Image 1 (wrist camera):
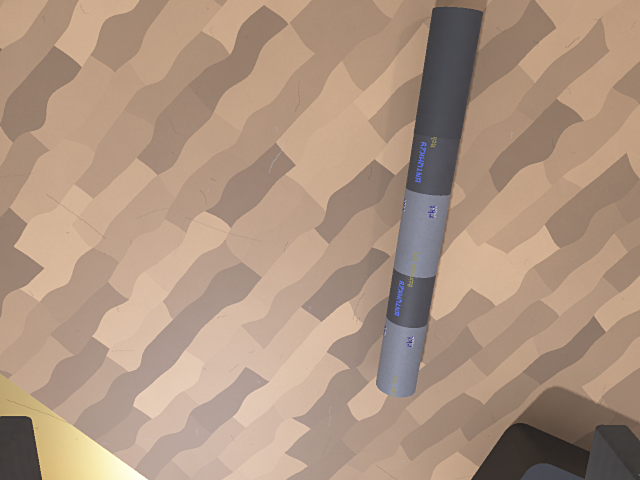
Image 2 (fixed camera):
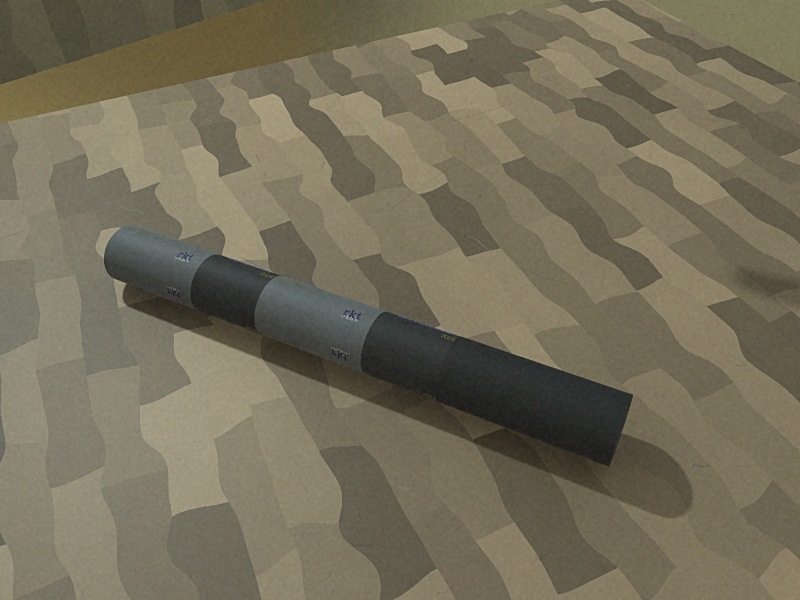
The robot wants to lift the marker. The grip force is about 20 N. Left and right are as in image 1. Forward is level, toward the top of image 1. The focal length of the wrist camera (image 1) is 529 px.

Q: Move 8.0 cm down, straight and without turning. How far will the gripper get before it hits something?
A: All the way
